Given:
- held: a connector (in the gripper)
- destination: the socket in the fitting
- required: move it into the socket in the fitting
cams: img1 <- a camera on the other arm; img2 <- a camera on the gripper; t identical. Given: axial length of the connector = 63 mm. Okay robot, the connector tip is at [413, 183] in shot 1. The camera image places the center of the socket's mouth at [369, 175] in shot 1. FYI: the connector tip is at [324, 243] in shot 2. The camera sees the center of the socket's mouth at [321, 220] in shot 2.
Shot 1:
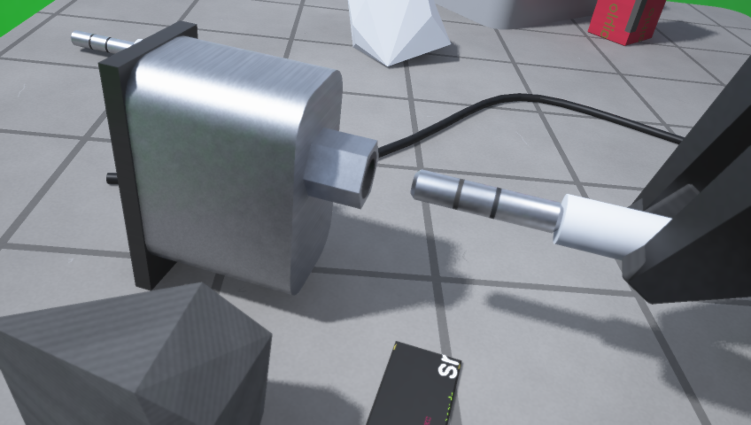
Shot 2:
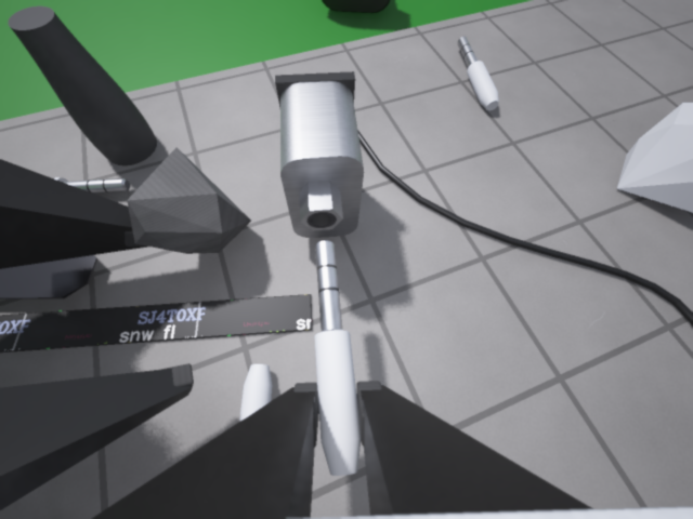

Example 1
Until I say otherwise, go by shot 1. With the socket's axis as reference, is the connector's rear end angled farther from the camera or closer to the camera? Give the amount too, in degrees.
0°

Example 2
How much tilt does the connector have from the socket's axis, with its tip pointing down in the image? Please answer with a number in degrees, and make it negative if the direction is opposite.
0

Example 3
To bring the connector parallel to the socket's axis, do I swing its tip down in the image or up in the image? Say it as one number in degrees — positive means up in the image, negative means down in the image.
0

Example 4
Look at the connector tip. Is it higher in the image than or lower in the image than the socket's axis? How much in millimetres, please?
Higher, 0.5 mm

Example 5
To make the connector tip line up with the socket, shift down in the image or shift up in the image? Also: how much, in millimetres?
Down, 0.5 mm
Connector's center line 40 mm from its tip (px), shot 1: [612, 231]
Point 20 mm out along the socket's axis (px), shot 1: [463, 198]
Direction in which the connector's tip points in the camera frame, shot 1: [-0.96, -0.24, 0.15]
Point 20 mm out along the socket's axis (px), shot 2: [325, 273]
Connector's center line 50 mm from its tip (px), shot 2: [338, 411]
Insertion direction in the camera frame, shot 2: [-0.08, -0.90, 0.43]
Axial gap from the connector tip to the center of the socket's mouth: 9.3 mm
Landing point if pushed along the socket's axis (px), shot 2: [322, 219]
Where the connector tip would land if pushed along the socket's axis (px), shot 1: [369, 172]

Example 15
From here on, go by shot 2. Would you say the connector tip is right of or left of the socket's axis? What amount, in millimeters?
Right, 0.4 mm
